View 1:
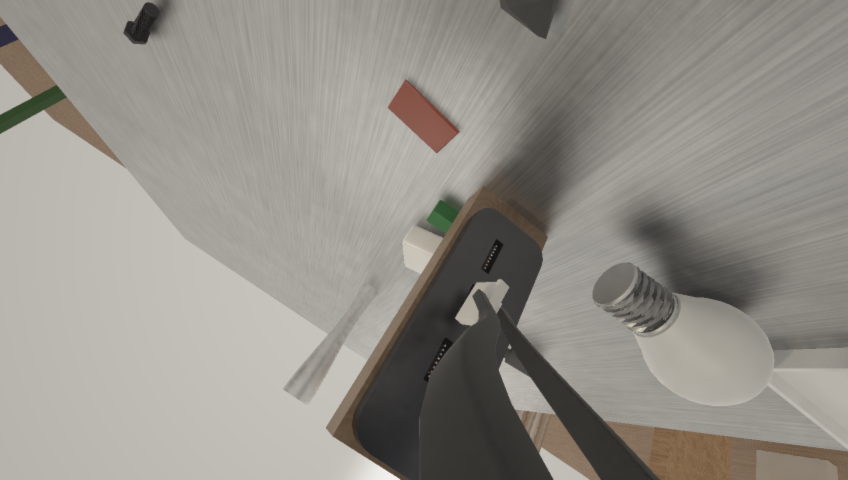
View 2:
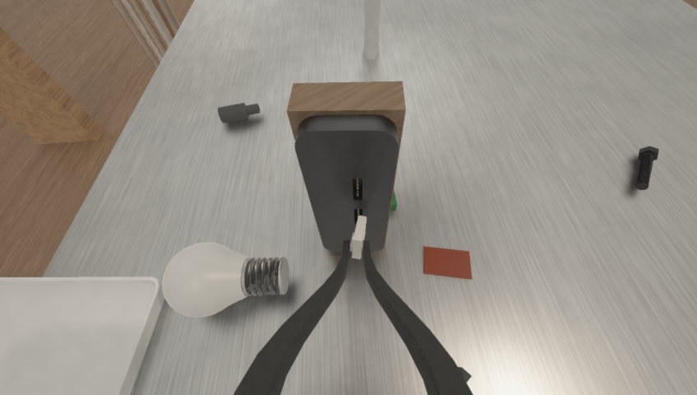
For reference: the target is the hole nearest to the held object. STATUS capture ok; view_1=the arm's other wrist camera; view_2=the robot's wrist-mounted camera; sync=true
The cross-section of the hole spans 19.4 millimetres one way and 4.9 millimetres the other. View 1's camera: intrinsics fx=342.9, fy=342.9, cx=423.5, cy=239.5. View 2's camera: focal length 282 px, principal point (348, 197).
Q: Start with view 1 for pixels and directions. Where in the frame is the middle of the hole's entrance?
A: (468, 303)
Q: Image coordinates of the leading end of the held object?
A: (469, 302)
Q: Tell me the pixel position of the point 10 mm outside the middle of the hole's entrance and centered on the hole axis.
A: (479, 300)
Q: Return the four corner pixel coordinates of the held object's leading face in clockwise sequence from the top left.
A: (476, 282), (483, 288), (461, 324), (454, 318)
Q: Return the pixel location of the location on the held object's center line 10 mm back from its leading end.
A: (483, 303)
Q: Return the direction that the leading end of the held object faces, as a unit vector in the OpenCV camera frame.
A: [-0.46, 0.13, 0.88]
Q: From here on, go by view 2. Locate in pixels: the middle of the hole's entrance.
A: (358, 217)
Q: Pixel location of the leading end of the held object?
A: (361, 225)
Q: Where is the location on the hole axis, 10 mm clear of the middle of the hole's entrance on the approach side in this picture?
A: (358, 232)
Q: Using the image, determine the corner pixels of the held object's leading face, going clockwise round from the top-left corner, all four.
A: (358, 214), (366, 216), (365, 234), (357, 233)
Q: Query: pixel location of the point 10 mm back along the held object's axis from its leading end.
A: (358, 240)
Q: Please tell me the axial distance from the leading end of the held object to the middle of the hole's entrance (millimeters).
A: 6
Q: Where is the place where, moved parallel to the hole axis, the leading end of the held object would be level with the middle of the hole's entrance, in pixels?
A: (362, 215)
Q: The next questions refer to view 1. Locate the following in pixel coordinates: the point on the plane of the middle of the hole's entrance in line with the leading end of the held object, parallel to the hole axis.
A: (462, 305)
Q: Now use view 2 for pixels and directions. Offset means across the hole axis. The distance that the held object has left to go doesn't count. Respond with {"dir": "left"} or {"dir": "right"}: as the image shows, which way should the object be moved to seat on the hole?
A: {"dir": "left"}
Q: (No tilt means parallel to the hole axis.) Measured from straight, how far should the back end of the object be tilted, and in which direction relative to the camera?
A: 5°, away from the camera
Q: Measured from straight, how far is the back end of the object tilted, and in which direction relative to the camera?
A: 5°, toward the camera
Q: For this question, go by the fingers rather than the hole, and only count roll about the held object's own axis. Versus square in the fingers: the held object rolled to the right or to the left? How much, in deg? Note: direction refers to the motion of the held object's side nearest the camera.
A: 1 degree right
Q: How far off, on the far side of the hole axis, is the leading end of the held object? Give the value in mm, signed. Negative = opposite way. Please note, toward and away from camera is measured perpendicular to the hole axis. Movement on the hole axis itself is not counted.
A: -2
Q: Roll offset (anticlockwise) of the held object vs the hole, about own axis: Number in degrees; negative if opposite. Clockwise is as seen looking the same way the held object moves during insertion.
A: -2
